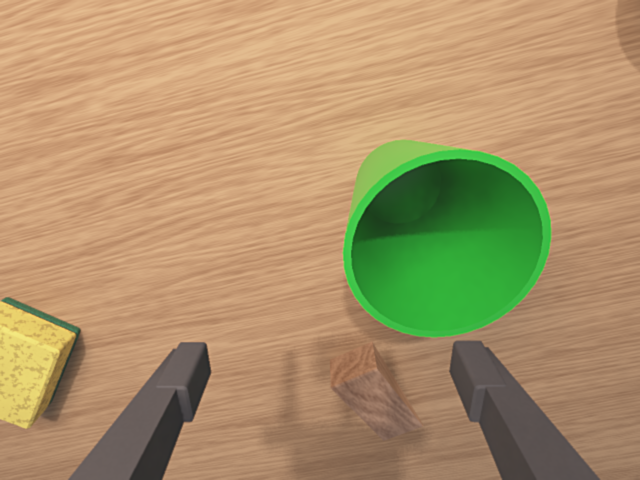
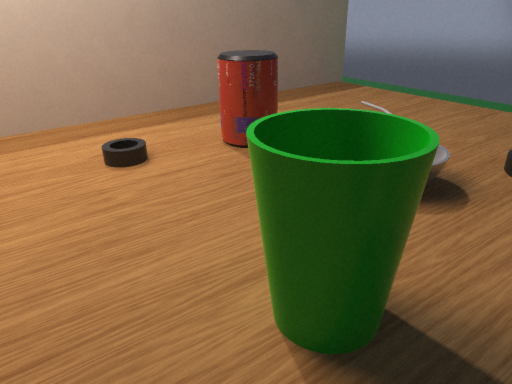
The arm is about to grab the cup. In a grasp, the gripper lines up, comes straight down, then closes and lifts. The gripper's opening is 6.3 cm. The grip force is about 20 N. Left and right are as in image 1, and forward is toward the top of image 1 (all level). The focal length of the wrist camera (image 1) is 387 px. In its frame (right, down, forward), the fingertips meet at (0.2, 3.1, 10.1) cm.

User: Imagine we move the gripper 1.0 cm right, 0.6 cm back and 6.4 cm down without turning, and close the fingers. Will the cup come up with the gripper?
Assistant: No

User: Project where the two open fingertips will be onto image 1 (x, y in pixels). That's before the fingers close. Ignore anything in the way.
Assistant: (278, 266) and (428, 265)
